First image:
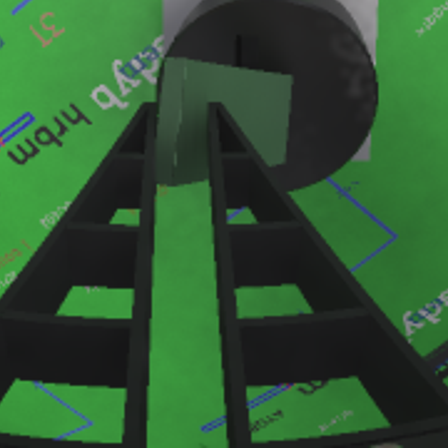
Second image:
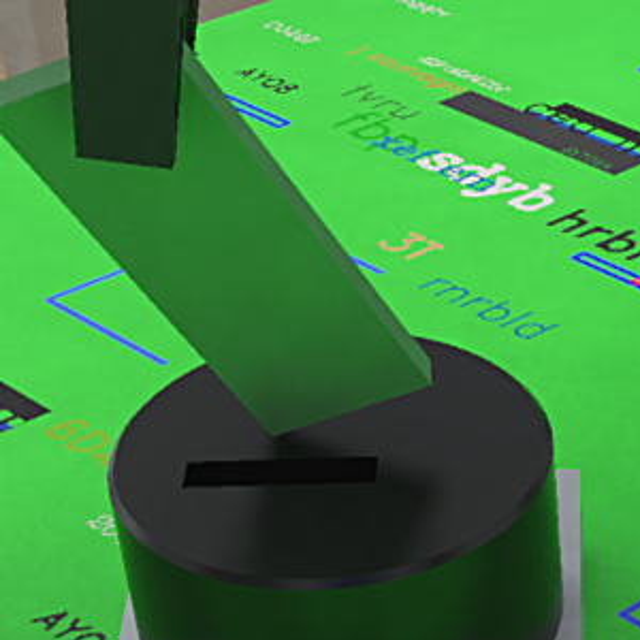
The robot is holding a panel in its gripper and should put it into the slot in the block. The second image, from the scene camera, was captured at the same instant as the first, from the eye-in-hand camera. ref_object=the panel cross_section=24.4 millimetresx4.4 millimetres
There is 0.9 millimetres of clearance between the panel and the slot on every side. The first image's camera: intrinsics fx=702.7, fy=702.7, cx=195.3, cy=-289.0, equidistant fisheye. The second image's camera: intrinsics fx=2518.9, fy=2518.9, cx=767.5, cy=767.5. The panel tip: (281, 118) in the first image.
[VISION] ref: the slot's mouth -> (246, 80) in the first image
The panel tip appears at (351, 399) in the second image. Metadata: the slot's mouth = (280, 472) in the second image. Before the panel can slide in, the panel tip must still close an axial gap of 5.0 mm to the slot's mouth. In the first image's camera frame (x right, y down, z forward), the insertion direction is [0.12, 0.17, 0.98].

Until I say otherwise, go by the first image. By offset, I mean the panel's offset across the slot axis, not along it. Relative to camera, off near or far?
Far
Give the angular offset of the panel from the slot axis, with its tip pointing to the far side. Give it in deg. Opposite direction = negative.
21
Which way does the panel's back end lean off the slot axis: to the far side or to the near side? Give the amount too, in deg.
Near side, 21°
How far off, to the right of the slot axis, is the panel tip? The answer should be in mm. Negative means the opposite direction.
10.1
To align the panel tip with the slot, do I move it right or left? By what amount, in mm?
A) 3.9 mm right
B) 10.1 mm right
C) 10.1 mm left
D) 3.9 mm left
C
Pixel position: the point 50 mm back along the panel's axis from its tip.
(207, 121)
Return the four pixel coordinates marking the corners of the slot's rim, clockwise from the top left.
(235, 35), (258, 35), (256, 122), (234, 122)
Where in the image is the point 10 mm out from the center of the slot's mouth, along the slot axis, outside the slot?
(244, 92)
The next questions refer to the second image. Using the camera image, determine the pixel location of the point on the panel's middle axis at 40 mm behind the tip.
(201, 218)
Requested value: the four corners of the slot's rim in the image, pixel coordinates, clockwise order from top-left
(186, 461), (378, 456), (375, 482), (181, 488)
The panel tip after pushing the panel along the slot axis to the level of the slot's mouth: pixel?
(355, 429)
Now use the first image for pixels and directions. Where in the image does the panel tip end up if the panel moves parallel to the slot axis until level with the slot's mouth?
(281, 111)
